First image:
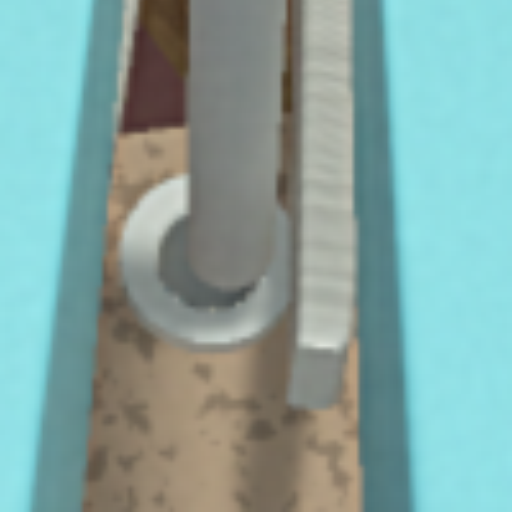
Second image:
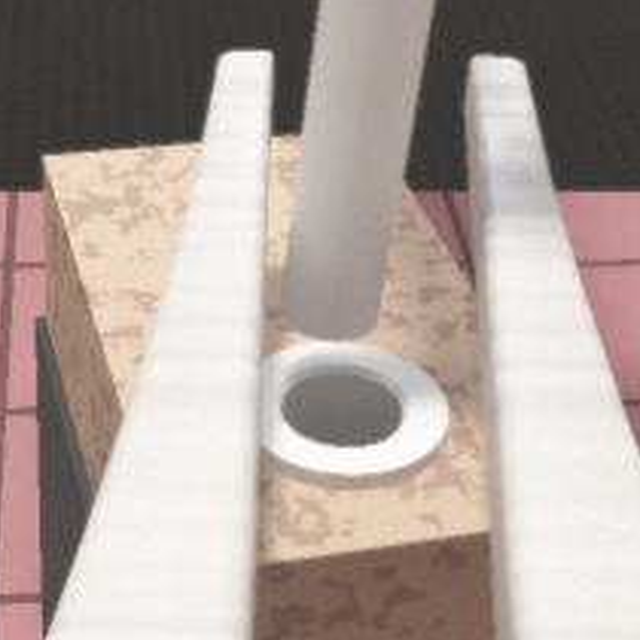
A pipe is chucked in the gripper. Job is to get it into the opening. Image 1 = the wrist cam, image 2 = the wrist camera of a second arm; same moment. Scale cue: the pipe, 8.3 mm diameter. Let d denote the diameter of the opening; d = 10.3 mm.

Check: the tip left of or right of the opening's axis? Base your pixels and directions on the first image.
right

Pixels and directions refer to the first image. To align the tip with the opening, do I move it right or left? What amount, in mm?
left, 2 mm
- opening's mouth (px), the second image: (342, 404)
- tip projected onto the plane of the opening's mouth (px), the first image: (224, 289)

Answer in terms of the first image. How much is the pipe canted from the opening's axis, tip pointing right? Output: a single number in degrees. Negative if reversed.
3

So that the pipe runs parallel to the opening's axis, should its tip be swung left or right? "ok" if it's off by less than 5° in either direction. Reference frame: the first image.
ok
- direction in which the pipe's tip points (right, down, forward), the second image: [-0.12, 0.83, 0.54]
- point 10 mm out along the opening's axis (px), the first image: (217, 191)
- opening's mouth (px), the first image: (210, 254)
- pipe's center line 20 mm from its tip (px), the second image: (361, 100)
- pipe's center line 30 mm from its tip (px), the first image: (236, 38)
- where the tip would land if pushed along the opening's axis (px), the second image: (322, 379)
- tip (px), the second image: (328, 312)

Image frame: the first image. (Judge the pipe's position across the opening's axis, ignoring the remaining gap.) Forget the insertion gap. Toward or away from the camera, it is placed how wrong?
Too much toward the camera

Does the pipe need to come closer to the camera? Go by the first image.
No.
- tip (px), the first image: (229, 246)
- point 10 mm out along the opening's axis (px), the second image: (352, 306)
